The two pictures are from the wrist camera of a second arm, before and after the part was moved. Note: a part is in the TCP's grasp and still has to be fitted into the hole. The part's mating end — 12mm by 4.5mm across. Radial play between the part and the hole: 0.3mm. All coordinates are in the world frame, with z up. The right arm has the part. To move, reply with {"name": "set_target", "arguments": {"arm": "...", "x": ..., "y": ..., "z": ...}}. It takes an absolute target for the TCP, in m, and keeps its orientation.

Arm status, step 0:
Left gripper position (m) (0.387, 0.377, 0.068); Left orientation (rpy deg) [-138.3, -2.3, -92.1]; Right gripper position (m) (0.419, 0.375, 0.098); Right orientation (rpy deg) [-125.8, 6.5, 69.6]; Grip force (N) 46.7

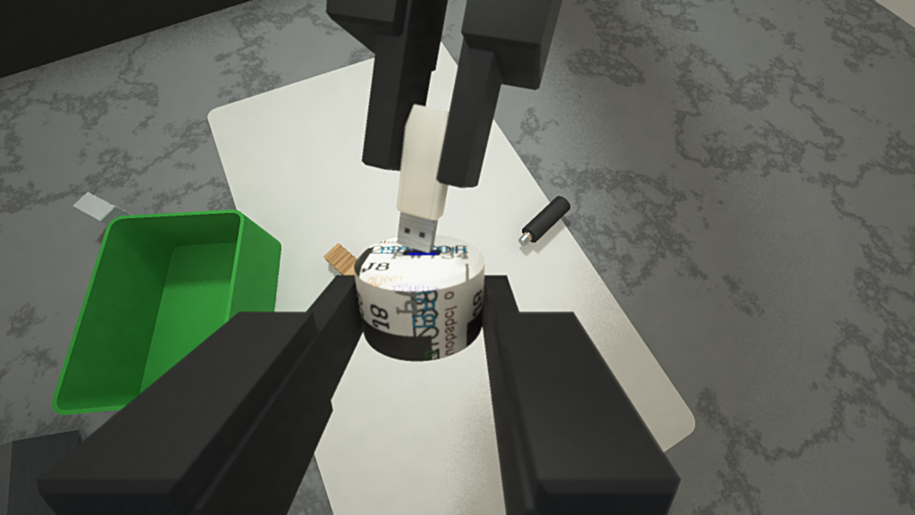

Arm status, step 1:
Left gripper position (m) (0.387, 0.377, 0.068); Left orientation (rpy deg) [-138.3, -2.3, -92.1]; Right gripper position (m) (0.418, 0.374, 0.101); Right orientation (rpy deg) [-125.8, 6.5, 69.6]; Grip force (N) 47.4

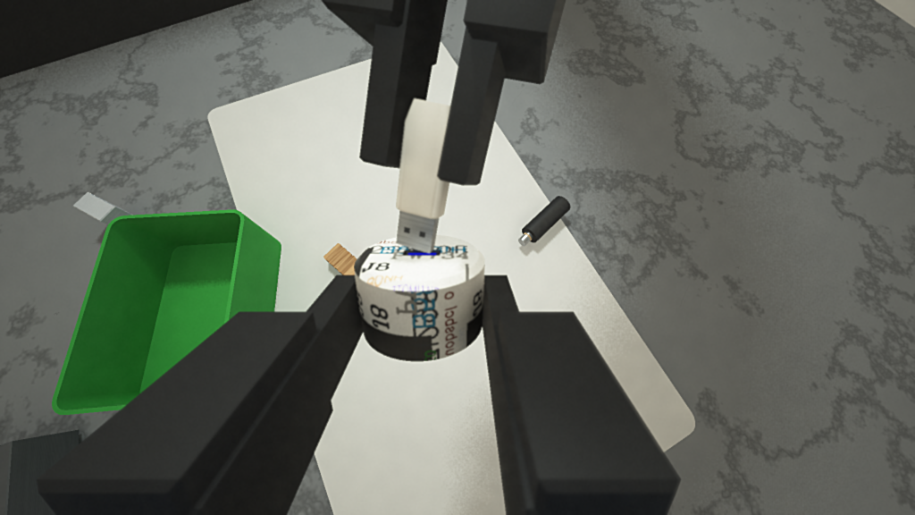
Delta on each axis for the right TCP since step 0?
(-0.001, -0.001, 0.003)
